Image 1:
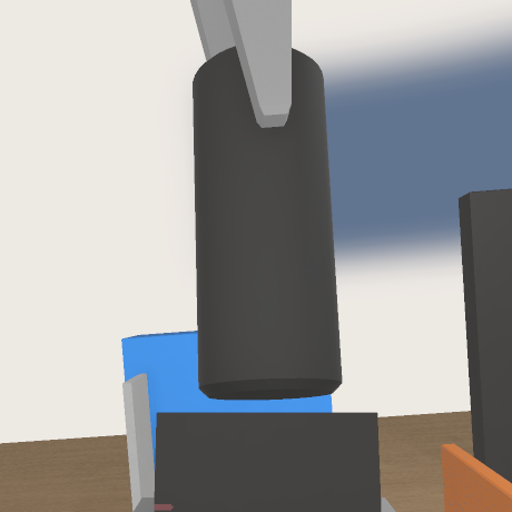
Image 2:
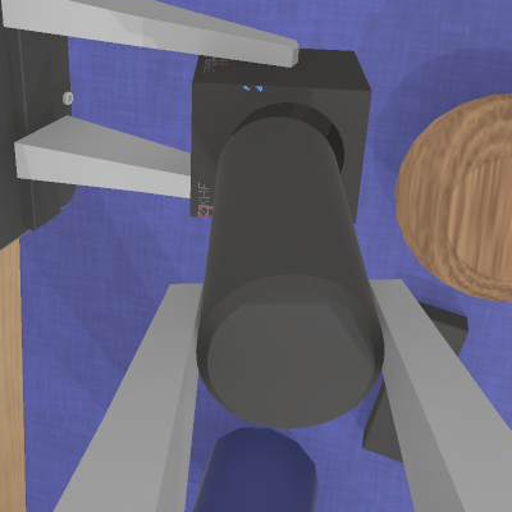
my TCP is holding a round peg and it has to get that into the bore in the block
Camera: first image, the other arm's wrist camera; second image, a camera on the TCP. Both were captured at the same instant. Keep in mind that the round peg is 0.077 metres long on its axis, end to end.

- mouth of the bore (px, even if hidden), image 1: [263, 418]
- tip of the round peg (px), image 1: [270, 395]
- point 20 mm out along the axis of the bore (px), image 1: [262, 331]
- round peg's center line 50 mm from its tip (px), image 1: [261, 183]
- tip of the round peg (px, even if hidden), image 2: [277, 169]
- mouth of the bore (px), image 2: [285, 157]
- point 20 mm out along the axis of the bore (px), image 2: [289, 191]
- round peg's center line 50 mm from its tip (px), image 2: [284, 272]
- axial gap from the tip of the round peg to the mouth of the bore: 5.0 mm
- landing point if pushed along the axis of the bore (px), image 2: [276, 161]
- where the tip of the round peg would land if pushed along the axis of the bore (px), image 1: [270, 418]
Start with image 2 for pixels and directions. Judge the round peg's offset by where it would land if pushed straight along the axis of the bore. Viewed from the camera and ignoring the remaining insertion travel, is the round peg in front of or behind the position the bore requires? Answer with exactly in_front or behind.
behind
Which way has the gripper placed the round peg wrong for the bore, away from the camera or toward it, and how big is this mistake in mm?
Away from the camera, 1.2 mm.
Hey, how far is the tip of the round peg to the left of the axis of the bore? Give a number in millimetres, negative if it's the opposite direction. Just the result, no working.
2.6
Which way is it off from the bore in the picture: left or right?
Left
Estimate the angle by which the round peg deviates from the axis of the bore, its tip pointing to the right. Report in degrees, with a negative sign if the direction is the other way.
-0.1
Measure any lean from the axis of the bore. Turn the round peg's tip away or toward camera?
toward
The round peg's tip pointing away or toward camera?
away
